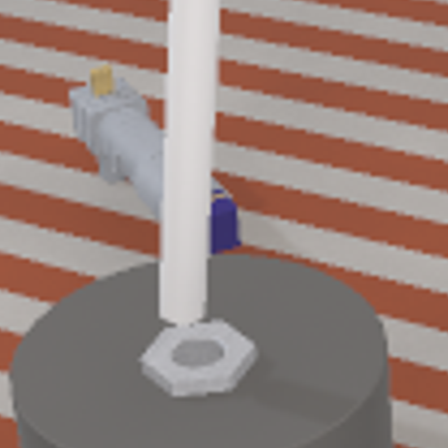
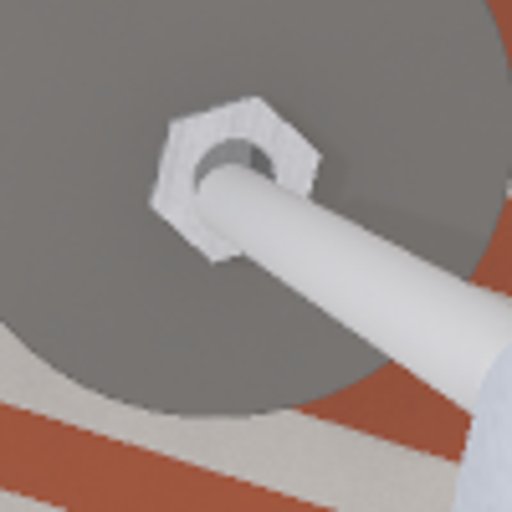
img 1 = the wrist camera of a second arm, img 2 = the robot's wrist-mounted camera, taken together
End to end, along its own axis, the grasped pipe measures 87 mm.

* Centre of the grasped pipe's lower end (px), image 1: (181, 311)
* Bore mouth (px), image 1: (197, 351)
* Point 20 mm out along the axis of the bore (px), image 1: (183, 225)
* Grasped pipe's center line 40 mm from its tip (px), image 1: (193, 45)
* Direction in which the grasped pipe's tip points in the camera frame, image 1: [-0.05, 0.82, 0.57]
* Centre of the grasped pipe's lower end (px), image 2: (230, 199)
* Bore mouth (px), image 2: (235, 180)
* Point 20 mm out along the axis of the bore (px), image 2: (274, 224)
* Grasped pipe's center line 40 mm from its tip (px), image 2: (416, 313)
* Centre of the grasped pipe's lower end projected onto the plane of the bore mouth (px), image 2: (219, 186)
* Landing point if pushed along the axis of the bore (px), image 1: (186, 352)

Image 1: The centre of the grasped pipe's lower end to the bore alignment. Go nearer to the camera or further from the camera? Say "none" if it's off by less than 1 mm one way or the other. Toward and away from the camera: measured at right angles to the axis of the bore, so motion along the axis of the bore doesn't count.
none

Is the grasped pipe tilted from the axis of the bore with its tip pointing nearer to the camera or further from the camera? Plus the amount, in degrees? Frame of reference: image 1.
Further, 2°

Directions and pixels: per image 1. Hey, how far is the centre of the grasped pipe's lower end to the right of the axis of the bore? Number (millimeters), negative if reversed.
-1
